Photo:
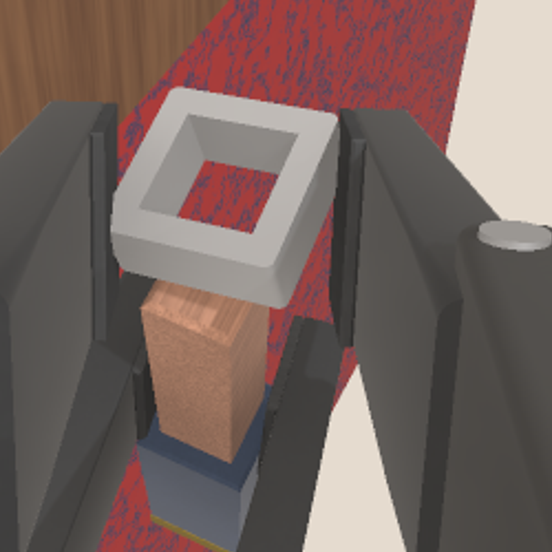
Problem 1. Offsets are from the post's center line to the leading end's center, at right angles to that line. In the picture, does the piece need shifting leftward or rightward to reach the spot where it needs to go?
It needs shifting leftward.
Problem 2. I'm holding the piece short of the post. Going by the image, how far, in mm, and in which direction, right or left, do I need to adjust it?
3 mm, left
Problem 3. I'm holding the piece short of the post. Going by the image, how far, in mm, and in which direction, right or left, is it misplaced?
3 mm, right
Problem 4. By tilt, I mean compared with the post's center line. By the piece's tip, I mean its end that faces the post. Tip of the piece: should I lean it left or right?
Left.
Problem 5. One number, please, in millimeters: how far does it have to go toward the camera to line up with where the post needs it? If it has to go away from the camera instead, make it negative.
+6 mm
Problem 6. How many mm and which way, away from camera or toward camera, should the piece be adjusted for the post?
6 mm toward the camera.
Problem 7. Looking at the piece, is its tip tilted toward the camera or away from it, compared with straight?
toward
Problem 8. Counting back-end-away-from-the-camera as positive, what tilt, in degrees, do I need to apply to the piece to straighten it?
-6.0 degrees
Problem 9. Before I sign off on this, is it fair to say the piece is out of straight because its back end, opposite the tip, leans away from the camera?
Yes
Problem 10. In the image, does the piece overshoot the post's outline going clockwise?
No.
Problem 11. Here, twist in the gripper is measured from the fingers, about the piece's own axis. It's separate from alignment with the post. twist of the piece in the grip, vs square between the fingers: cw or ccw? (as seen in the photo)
cw
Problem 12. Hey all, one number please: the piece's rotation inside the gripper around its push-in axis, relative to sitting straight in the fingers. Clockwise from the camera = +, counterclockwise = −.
21.8°
